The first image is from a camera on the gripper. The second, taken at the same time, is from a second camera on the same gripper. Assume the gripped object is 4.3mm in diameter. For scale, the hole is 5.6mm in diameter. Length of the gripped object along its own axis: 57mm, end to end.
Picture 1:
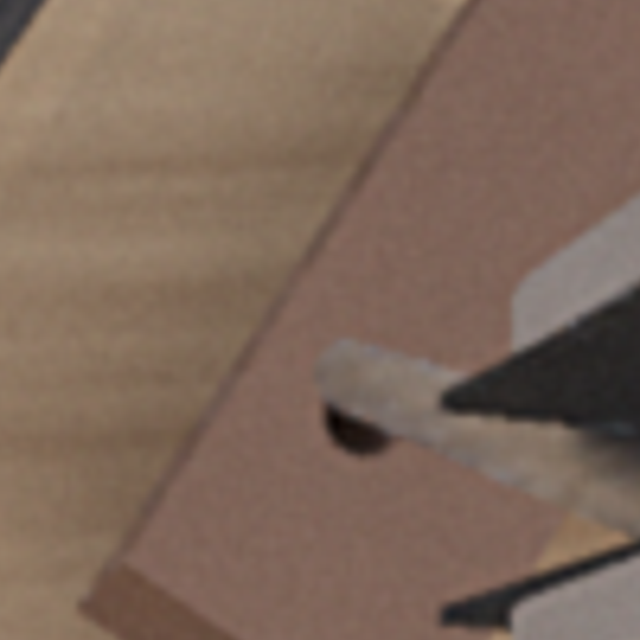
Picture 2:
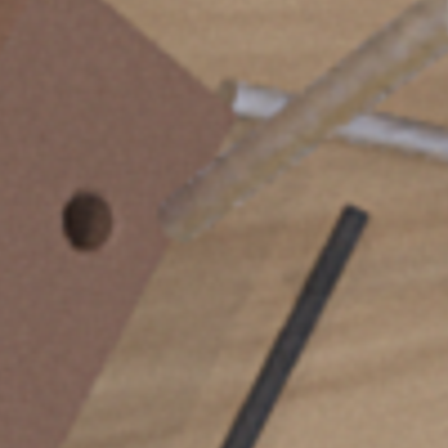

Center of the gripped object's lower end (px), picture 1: (346, 374)
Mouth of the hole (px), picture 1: (363, 414)
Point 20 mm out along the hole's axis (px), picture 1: (476, 317)
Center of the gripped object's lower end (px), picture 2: (177, 219)
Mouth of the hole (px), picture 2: (90, 221)
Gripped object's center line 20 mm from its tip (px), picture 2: (315, 115)
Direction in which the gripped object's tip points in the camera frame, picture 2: [-0.49, 0.39, 0.78]
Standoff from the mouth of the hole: 8.4 mm
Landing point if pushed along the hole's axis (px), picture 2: (128, 221)
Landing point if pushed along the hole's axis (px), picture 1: (306, 411)
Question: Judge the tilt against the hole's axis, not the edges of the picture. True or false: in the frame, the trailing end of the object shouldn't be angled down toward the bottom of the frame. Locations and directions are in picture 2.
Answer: False
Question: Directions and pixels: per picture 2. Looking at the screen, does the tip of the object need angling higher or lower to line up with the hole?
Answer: Higher
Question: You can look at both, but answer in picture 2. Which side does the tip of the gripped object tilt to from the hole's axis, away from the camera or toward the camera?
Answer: Toward
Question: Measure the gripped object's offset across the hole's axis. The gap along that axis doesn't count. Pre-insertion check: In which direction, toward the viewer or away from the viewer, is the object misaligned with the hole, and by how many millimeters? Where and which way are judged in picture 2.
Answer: Away from the viewer, 4.1 mm
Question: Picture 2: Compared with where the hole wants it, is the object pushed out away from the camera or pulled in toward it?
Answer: Pushed out
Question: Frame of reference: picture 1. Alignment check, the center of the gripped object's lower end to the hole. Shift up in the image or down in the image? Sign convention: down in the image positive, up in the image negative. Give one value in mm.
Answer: 0.0
